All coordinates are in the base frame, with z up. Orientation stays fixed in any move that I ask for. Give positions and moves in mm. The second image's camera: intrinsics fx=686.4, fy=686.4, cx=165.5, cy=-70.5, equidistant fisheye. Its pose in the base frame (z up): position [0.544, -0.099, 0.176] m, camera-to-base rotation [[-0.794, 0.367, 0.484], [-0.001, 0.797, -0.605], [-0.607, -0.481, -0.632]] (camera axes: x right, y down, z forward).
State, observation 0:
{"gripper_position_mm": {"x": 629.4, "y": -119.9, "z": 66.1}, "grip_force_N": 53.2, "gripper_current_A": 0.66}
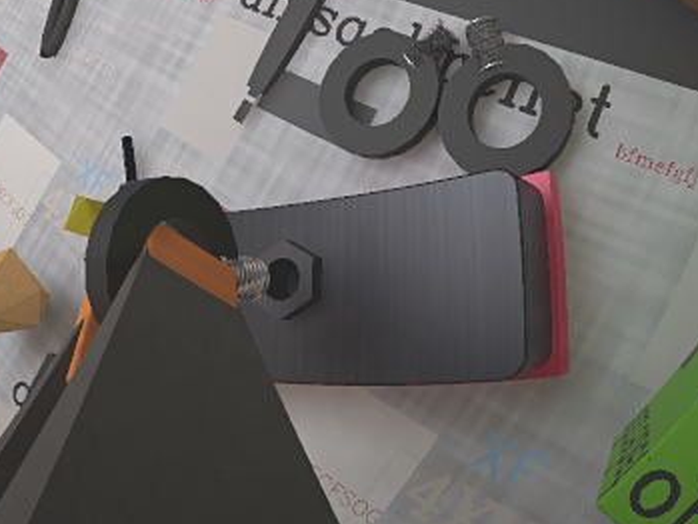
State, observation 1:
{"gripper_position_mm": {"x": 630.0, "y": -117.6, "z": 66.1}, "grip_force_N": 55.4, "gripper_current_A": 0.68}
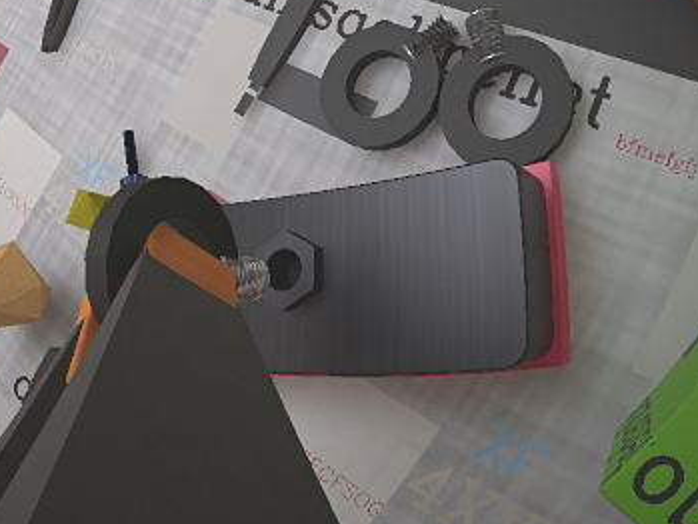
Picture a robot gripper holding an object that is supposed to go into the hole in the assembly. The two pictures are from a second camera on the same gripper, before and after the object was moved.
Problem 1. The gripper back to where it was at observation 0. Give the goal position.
{"x": 629.4, "y": -119.9, "z": 66.1}
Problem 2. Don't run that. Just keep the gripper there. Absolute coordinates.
{"x": 630.0, "y": -117.6, "z": 66.1}
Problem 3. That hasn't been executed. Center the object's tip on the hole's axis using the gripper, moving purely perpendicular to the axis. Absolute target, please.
{"x": 631.8, "y": -121.4, "z": 65.9}
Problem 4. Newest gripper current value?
0.68 A
